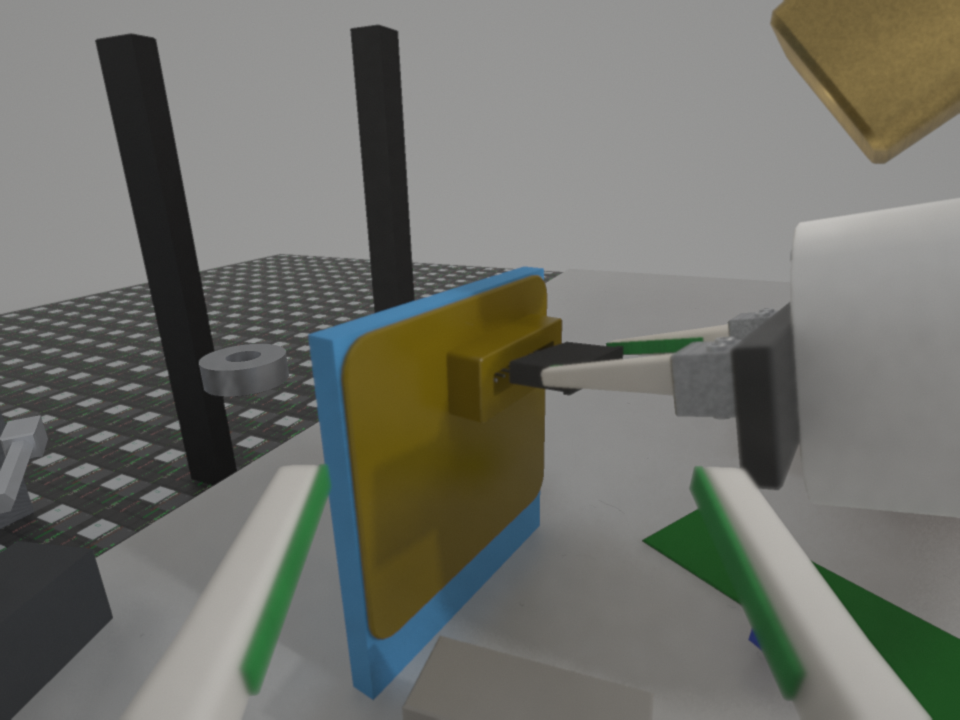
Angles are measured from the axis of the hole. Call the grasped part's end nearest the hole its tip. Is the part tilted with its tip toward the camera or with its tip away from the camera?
It's tilted 2° with its tip away from the camera.

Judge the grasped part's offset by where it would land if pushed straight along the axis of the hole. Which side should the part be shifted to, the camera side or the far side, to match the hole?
The camera side, 2.6 mm.

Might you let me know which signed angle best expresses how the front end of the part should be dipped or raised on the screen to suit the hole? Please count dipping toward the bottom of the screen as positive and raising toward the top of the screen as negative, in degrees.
-3°

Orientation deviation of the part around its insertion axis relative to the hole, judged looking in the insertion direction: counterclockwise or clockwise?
clockwise

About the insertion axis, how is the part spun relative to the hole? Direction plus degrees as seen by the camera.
CW 6°

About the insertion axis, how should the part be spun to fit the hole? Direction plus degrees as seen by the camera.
CCW 6°

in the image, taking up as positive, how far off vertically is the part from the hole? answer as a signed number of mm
+2.6 mm
